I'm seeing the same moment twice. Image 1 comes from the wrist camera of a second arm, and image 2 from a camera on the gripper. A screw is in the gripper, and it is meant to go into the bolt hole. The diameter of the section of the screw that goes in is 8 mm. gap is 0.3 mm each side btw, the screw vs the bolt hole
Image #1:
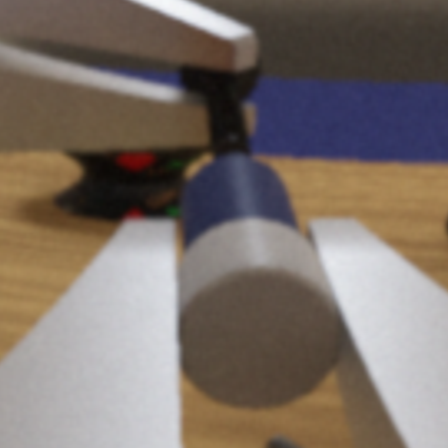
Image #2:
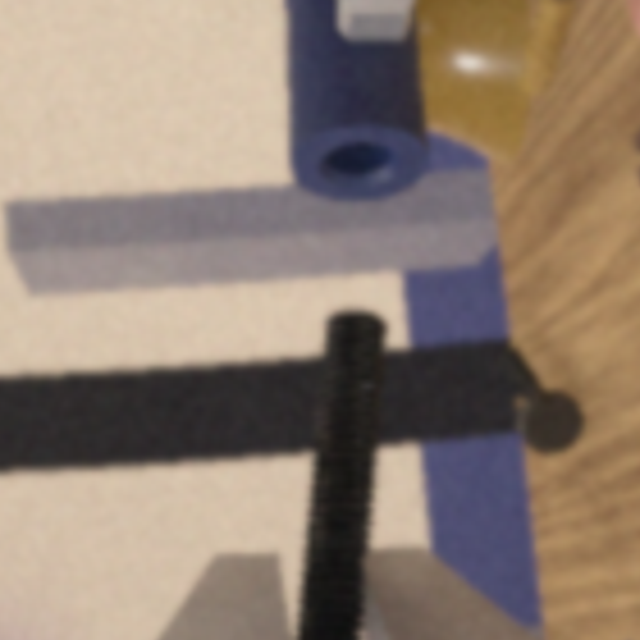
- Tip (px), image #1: x=232, y=157
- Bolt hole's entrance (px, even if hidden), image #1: x=235, y=205
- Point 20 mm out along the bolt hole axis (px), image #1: x=229, y=168
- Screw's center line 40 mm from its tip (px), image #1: x=221, y=83
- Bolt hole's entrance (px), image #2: x=359, y=165
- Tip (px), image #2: x=356, y=322
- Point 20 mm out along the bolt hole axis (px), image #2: x=367, y=300
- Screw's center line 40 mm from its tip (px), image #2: x=329, y=632
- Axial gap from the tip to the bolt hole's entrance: 23 mm
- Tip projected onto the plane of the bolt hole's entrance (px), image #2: x=348, y=168
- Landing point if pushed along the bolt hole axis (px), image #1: x=239, y=197
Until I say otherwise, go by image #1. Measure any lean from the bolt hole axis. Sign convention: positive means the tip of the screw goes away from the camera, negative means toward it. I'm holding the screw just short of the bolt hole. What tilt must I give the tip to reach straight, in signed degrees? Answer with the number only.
-6.8
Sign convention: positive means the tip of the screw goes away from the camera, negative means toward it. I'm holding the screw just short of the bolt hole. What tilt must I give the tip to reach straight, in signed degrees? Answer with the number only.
-6.8
